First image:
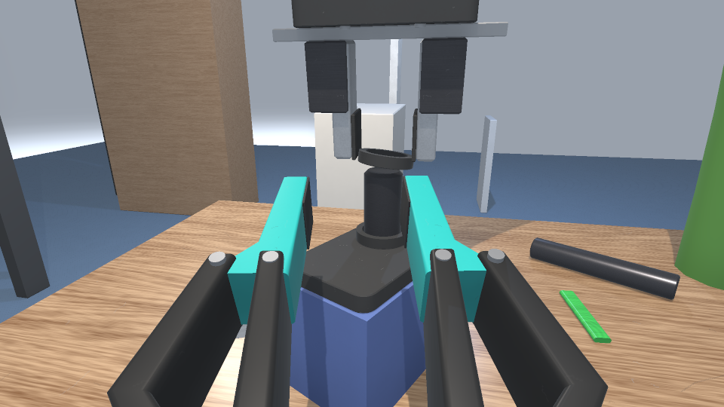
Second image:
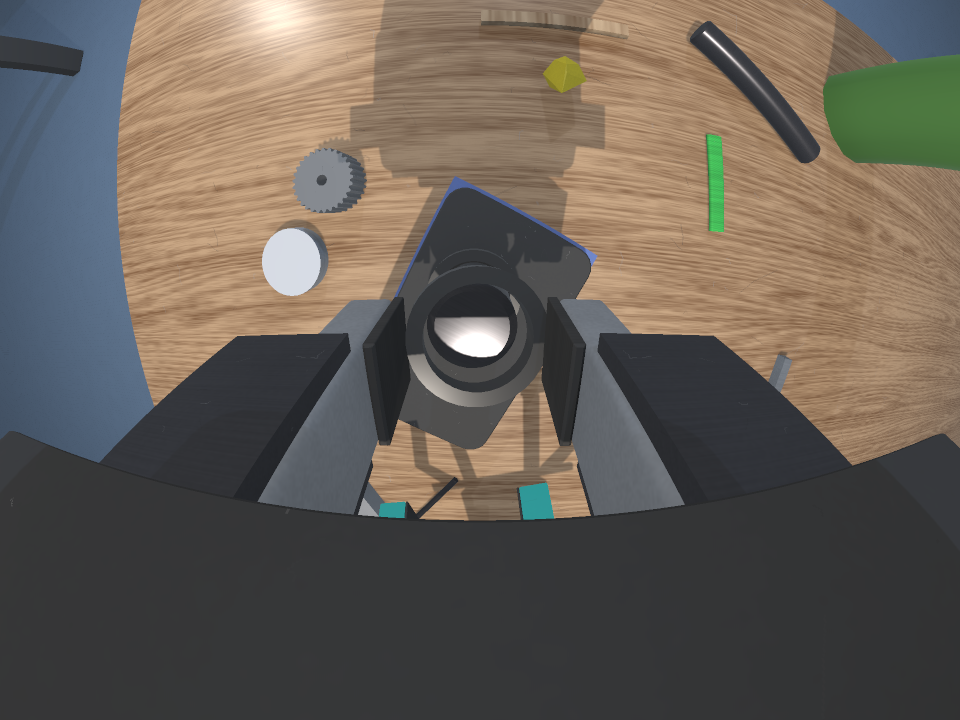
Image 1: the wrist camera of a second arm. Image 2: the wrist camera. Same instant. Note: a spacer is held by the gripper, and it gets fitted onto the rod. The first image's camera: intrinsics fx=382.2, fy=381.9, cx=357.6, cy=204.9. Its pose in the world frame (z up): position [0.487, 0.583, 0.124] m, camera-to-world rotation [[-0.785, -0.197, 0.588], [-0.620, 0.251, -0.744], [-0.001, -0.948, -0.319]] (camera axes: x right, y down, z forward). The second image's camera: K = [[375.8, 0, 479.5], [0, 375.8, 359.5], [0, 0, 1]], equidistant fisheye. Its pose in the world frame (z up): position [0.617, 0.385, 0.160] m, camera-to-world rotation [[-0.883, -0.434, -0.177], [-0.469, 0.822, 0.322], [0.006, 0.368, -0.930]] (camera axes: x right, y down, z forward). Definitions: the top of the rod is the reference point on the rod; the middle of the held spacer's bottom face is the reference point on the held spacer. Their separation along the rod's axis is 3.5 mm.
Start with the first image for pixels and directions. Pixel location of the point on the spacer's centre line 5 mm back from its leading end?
(386, 155)
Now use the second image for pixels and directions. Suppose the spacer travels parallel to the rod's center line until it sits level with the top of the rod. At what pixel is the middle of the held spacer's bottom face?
(475, 328)
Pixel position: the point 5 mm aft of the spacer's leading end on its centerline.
(478, 338)
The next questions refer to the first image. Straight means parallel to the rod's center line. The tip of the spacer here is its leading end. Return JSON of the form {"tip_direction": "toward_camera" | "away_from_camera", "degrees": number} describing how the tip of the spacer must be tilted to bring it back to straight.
{"tip_direction": "away_from_camera", "degrees": 4}
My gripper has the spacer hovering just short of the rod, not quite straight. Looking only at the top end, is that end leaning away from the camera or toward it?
Away from the camera.
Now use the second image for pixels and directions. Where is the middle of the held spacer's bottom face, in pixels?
(475, 333)
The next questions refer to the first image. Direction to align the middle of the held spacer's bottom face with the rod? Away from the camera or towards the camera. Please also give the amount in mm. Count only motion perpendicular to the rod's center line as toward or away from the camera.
Away, 0.2 mm
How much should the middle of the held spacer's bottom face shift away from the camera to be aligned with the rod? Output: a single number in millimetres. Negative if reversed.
0.2
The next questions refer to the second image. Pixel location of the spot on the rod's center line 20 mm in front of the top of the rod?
(470, 359)
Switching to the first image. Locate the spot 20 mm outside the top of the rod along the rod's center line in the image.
(384, 134)
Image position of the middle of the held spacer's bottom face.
(385, 164)
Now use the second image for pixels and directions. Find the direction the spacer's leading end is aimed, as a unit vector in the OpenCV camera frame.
[-0.12, -0.29, 0.95]
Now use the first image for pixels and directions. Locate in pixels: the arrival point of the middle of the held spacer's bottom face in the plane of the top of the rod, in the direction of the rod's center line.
(385, 170)
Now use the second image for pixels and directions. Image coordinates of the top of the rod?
(472, 328)
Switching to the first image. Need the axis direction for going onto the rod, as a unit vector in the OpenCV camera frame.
[0.00, 0.95, 0.32]
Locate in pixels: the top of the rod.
(383, 170)
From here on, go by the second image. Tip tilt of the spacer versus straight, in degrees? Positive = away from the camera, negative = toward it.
+5°
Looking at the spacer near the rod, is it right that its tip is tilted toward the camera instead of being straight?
No
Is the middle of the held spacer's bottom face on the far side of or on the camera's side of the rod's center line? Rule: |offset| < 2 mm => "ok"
ok
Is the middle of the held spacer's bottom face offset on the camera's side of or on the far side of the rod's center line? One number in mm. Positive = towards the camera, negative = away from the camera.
-0.1
